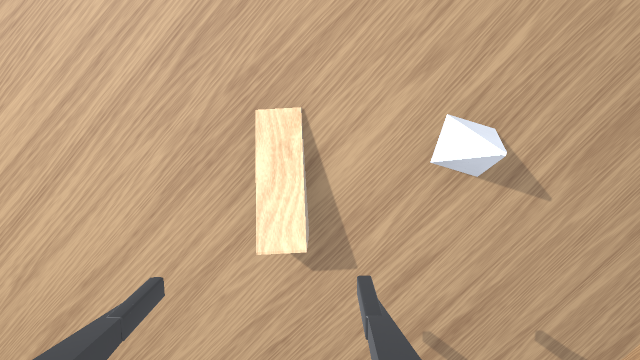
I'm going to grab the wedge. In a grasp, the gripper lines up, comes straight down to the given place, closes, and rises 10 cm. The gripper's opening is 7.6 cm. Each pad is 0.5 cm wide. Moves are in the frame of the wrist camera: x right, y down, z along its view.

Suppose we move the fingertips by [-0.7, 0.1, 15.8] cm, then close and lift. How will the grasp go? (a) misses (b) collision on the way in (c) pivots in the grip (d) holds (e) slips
d

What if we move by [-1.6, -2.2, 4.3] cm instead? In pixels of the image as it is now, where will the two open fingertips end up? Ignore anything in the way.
[167, 218] and [317, 217]

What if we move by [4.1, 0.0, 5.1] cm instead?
[280, 259] and [424, 258]

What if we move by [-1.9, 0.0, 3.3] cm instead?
[152, 267] and [309, 266]

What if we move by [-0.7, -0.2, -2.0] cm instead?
[119, 296] and [340, 295]
